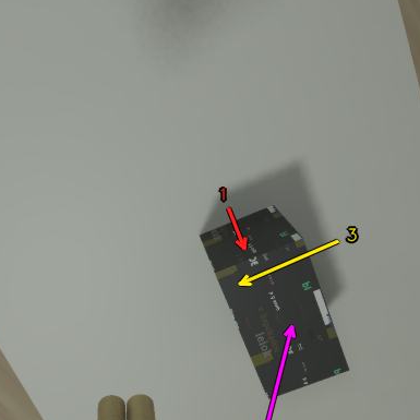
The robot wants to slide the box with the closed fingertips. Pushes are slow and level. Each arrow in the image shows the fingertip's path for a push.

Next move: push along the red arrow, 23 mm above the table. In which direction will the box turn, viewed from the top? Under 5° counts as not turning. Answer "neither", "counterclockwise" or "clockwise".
neither
